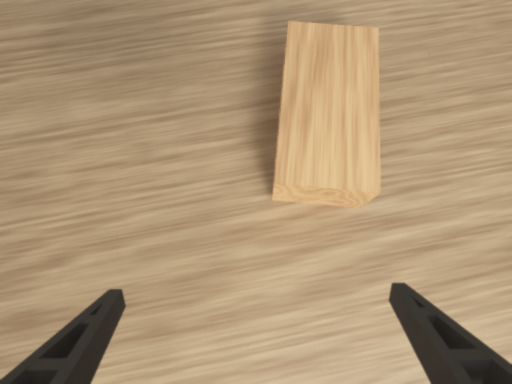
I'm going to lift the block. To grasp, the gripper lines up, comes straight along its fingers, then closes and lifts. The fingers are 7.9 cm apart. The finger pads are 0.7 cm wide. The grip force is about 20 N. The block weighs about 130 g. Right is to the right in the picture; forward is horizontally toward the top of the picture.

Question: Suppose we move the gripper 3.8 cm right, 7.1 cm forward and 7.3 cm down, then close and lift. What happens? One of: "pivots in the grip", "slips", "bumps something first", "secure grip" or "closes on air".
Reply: secure grip

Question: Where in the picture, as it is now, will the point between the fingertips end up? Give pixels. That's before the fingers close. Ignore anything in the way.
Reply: [323, 163]

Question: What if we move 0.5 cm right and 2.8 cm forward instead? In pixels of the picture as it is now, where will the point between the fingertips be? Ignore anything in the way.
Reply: [272, 202]

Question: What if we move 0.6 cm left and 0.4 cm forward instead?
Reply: [236, 281]

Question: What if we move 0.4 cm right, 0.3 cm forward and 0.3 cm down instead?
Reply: [270, 282]
